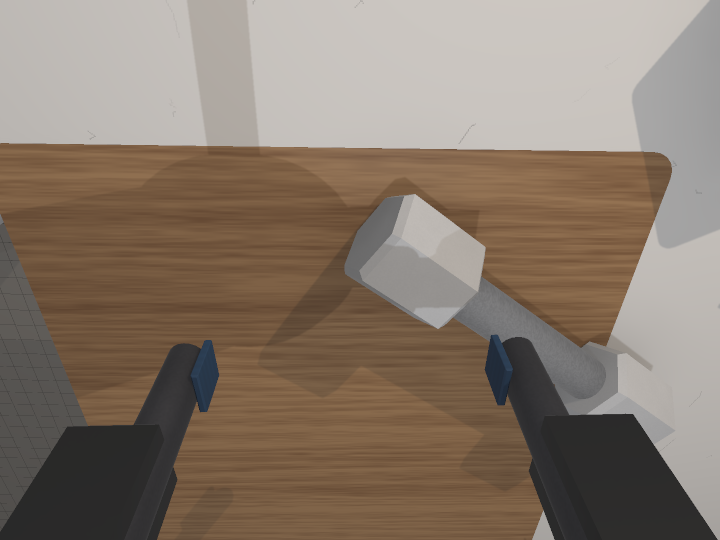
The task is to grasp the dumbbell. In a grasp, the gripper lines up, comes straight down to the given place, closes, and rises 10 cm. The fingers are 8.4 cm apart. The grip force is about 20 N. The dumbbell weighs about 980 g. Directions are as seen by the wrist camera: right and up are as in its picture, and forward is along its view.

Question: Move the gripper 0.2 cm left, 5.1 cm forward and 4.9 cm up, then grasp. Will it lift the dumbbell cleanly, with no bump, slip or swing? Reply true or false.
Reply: false

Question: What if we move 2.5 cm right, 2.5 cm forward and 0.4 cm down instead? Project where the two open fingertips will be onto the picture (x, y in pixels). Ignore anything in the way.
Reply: (307, 354) and (537, 349)

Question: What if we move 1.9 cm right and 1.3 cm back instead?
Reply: (269, 366) and (566, 360)

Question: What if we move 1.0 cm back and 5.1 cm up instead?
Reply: (205, 185) and (496, 181)
